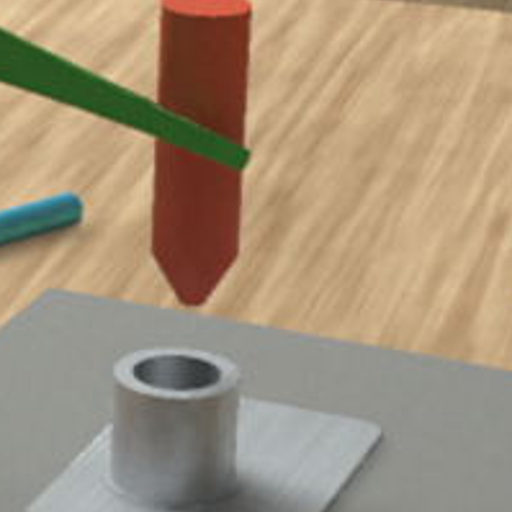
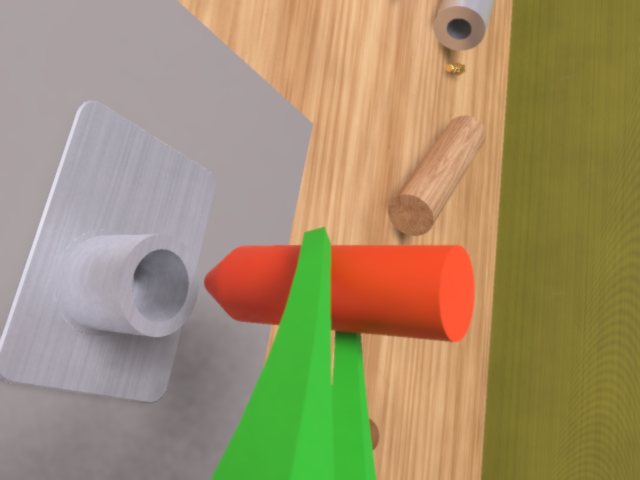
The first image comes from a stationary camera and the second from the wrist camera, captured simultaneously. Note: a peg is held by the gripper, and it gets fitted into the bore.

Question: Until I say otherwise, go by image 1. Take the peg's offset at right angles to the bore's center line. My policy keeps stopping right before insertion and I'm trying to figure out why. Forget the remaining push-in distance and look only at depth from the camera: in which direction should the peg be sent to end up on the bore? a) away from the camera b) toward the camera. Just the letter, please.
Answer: b

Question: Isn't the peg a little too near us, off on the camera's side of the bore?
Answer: No

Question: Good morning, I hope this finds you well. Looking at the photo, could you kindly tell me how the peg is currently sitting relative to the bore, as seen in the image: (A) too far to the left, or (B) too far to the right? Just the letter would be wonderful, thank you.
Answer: B

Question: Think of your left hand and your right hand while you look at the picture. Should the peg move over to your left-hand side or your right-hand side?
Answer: It should move over to the left-hand side.

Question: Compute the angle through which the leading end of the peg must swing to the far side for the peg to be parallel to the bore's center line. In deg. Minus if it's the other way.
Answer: 0
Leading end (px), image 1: [192, 301]
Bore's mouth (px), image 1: [176, 372]
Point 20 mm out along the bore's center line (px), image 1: [180, 294]
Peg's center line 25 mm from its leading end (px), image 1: [196, 202]
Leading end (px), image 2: [212, 281]
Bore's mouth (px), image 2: [161, 285]
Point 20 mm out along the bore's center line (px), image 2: [210, 288]
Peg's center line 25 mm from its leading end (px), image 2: [281, 285]
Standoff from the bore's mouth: 17.9 mm
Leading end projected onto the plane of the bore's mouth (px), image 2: [169, 279]
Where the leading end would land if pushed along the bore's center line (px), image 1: [188, 370]
